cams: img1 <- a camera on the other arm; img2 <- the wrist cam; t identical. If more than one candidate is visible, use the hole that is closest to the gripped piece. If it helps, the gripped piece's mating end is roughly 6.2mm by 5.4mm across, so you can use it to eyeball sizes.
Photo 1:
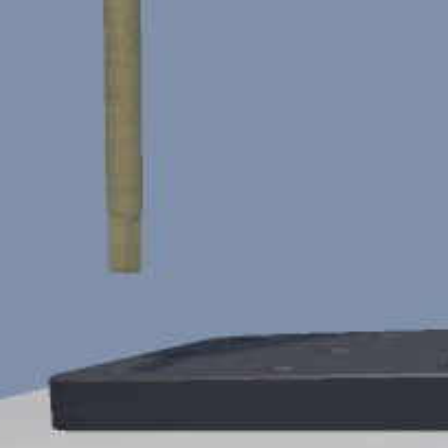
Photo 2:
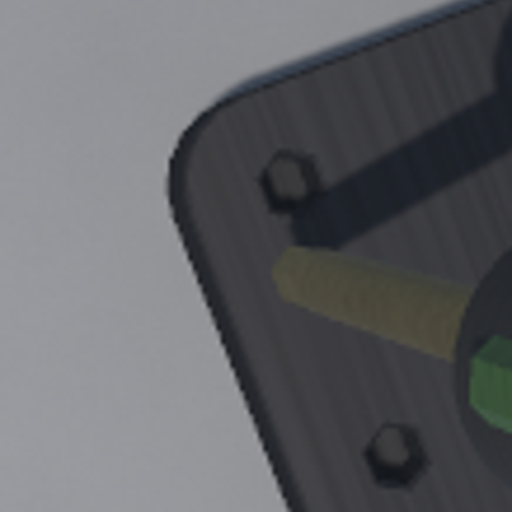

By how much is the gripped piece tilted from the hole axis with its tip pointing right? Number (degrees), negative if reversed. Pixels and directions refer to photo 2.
0

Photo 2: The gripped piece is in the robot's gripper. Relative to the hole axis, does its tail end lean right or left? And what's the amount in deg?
0 degrees

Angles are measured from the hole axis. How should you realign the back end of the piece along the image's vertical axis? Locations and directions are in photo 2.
Tilt it up

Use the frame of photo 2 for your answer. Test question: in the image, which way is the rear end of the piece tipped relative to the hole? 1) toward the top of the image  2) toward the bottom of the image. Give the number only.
2

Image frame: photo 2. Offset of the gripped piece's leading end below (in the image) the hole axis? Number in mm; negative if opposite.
10

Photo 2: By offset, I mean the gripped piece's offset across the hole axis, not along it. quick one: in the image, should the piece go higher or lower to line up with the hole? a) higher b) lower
a

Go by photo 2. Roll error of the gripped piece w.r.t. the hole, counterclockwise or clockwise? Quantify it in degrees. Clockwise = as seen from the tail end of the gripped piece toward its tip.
Counterclockwise, 1 degree

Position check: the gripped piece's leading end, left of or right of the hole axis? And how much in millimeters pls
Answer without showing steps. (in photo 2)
Left, 4 mm

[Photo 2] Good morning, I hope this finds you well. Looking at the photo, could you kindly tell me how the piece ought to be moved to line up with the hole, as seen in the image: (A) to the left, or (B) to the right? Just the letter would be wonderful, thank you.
B
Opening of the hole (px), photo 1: [112, 371]
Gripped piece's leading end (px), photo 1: [125, 271]
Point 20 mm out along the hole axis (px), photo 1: [104, 259]
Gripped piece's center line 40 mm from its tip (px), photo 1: [122, 26]
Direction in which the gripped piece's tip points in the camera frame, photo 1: [0.01, 0.97, 0.26]
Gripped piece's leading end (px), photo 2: [299, 273]
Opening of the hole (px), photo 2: [293, 184]
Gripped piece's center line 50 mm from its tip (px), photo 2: [454, 321]
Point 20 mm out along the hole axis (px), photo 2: [342, 176]
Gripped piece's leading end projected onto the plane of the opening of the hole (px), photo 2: [258, 274]
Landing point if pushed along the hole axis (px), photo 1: [131, 375]
